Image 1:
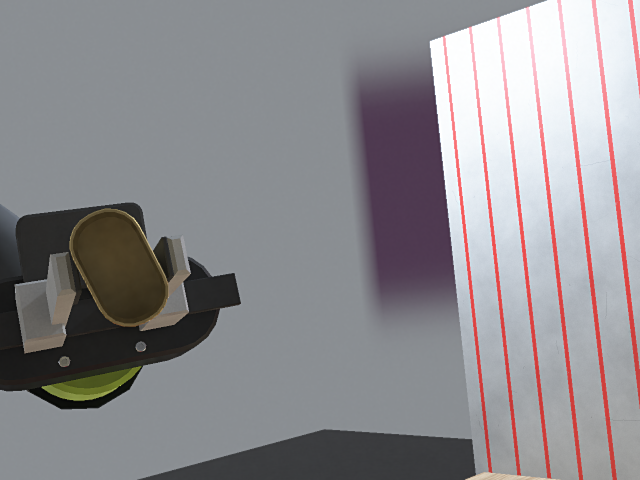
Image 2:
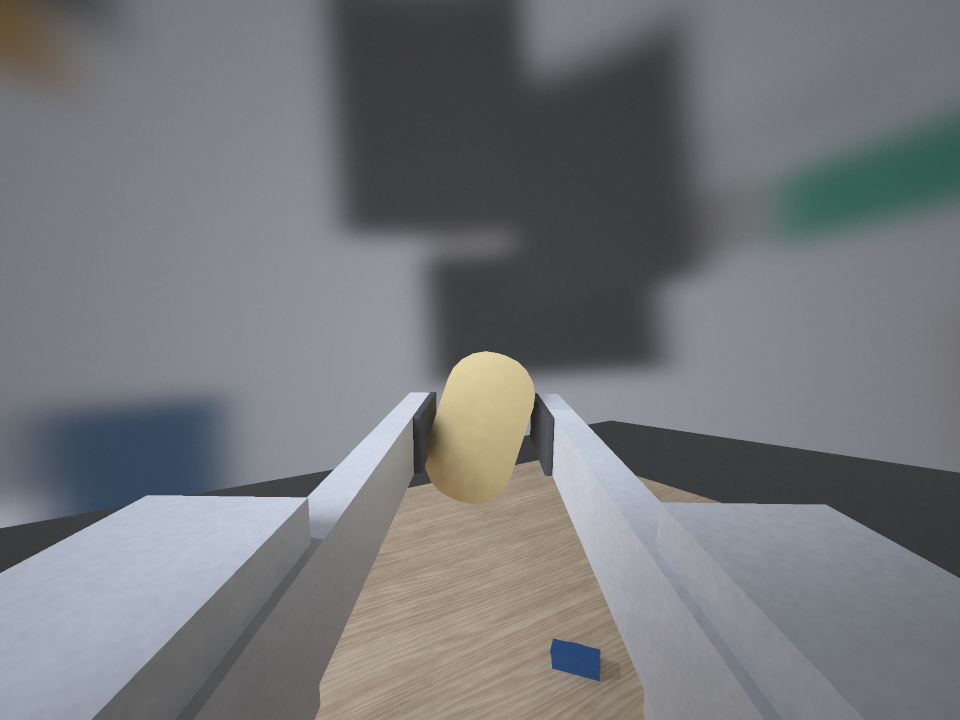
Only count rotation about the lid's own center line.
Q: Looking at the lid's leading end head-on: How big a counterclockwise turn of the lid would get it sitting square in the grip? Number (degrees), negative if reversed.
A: -18

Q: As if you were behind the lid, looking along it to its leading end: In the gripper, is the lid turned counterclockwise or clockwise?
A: Clockwise

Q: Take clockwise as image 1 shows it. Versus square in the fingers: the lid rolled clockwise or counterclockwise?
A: Counterclockwise

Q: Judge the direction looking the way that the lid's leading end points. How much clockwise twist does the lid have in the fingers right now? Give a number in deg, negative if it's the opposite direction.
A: 18
